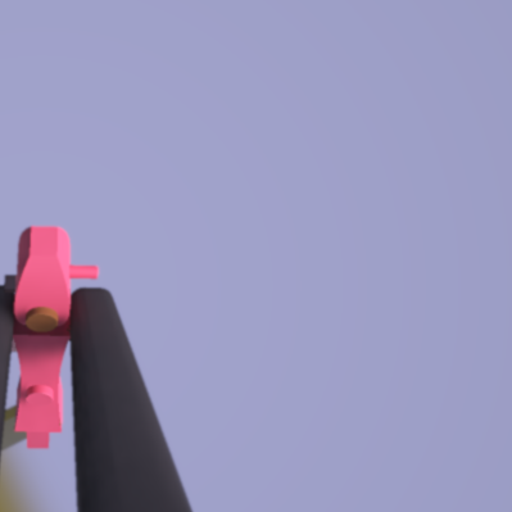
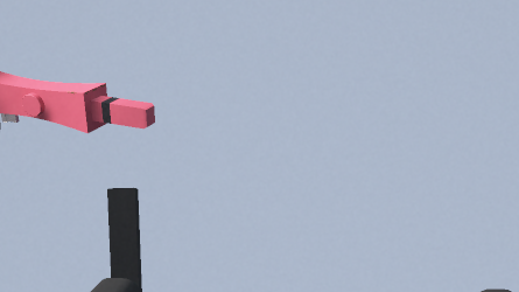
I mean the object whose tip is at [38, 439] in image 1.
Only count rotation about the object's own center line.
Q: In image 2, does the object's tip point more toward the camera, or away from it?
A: toward
